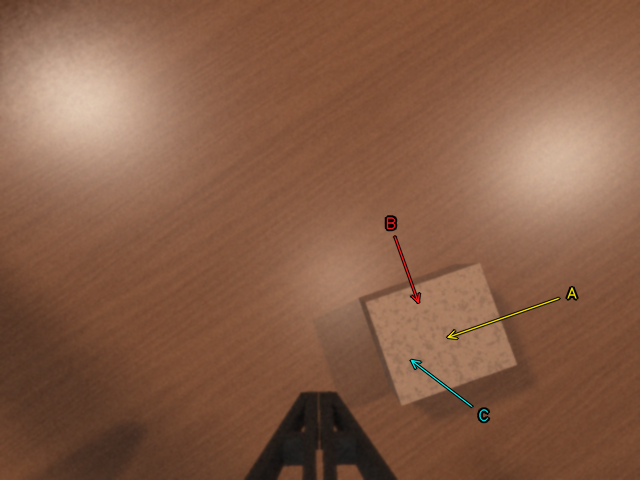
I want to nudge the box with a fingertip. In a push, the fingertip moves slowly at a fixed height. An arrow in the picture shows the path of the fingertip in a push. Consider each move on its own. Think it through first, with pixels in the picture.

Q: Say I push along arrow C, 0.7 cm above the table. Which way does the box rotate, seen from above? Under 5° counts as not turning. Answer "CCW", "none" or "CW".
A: Center of mass: (430, 328)
Path: (471, 406) to (411, 360)
Looking along the push, its line passes 2.1 cm left of the center of mass.
Pushing on the left turns it clockwise.
Answer: CW

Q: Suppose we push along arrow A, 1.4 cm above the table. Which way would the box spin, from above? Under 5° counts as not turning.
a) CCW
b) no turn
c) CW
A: Center of mass: (430, 328)
Path: (558, 298) to (448, 337)
Looking along the push, its line passes 0.9 cm left of the center of mass.
Pushing on the left turns it clockwise.
Answer: c
